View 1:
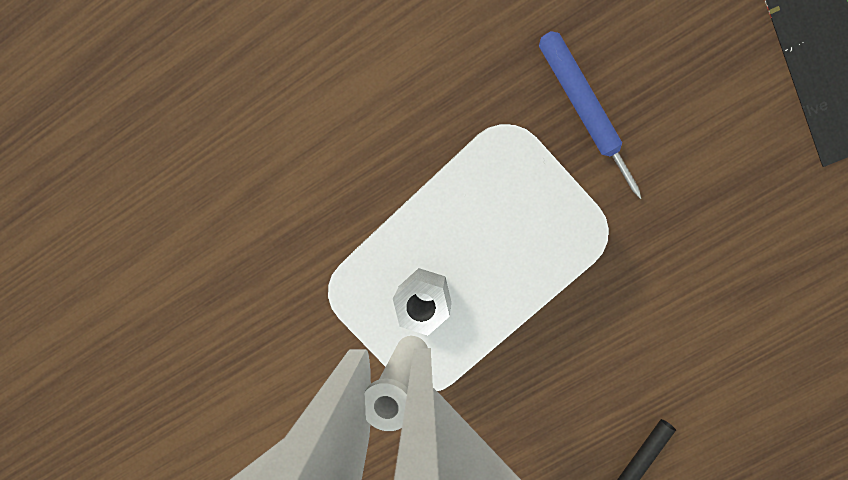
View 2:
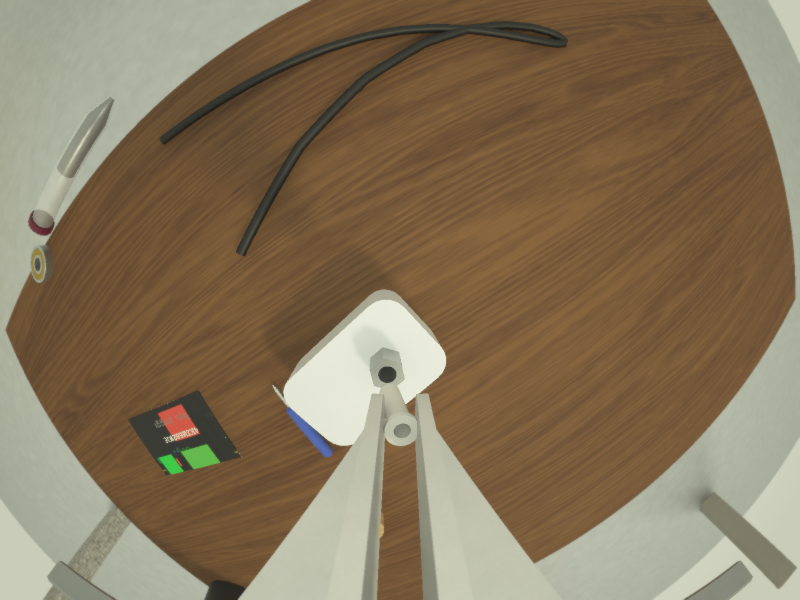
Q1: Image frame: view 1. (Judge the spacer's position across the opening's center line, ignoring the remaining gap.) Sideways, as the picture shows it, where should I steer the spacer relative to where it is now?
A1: Further left
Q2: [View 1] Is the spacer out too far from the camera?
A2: Yes
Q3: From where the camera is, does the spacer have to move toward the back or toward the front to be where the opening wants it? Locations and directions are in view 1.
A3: front
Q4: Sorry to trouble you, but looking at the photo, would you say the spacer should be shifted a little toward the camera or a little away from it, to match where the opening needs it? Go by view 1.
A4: toward
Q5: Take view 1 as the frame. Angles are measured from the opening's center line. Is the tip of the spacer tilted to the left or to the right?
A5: The tip is tilted to the right.
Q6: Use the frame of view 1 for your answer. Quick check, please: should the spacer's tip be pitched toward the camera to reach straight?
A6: No
